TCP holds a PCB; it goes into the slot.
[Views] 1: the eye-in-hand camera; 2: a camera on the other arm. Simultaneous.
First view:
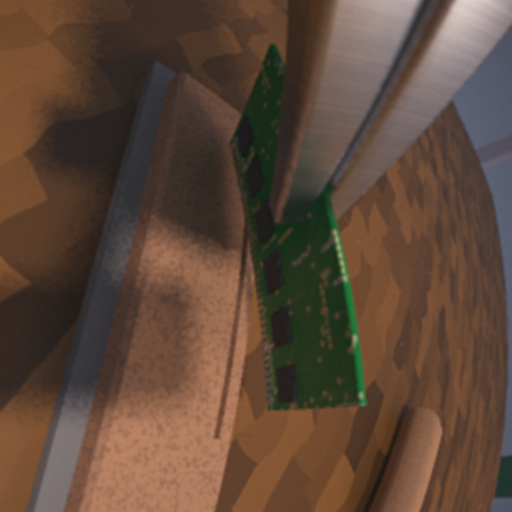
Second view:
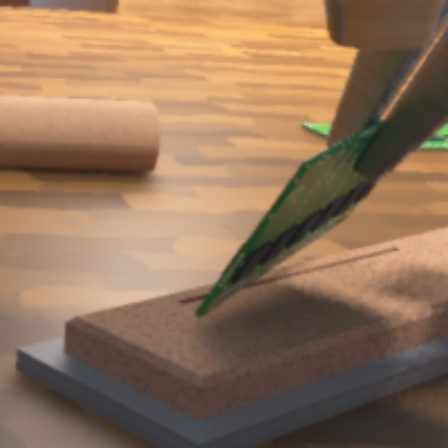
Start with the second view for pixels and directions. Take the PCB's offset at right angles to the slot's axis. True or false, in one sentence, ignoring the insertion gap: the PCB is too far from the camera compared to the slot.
False, it is not too far from the camera.
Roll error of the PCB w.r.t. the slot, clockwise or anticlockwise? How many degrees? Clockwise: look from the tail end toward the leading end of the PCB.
anticlockwise, 17 deg
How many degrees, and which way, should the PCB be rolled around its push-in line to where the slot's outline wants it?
17° clockwise.
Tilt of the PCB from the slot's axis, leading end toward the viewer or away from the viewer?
away
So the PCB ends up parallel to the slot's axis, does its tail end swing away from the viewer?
yes
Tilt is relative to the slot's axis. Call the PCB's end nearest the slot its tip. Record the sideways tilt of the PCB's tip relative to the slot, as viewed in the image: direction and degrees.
Left, 26°
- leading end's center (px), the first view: (254, 263)
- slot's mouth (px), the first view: (240, 290)
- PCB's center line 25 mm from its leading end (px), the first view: (287, 227)
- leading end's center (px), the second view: (278, 261)
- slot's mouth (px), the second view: (298, 273)
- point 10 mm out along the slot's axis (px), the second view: (303, 234)
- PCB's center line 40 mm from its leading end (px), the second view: (370, 138)
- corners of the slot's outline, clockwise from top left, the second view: (180, 300), (391, 248), (398, 250), (187, 303)
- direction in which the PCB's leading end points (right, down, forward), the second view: [-0.46, 0.71, 0.53]
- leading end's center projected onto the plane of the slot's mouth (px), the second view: (276, 277)
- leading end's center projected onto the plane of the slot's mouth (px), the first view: (244, 266)
